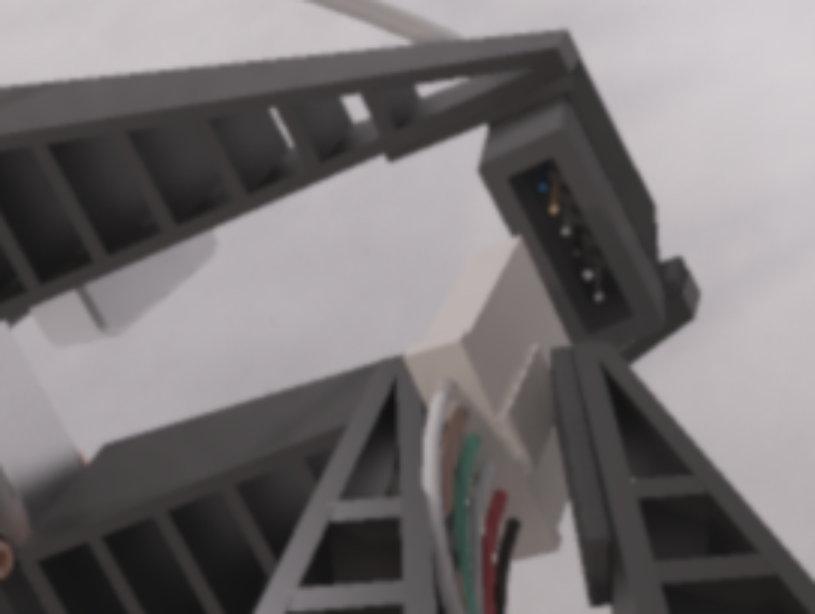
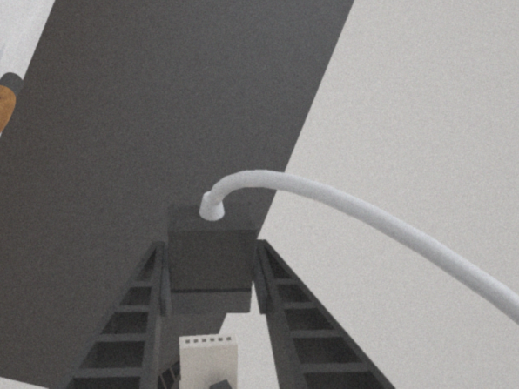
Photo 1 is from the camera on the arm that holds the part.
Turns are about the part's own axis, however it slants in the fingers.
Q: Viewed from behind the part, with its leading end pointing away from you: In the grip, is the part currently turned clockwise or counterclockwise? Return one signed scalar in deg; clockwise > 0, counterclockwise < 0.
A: -21.7

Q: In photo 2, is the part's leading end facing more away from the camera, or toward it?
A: toward

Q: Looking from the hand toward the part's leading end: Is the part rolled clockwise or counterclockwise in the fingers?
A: counterclockwise
